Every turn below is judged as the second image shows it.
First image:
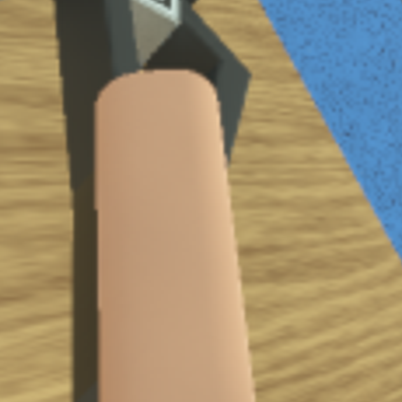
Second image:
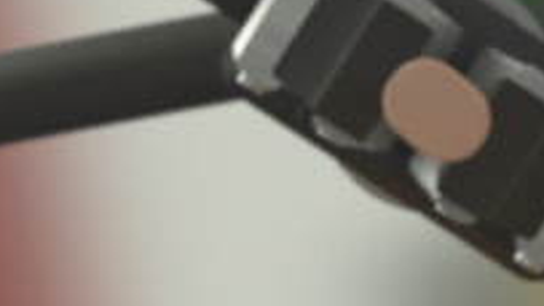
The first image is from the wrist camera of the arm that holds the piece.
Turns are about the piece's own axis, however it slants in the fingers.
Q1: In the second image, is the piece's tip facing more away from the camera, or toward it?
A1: Toward
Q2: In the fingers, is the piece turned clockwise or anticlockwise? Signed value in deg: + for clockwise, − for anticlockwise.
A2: 7
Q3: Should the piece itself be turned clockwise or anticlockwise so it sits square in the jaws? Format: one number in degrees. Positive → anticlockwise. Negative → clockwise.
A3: 7
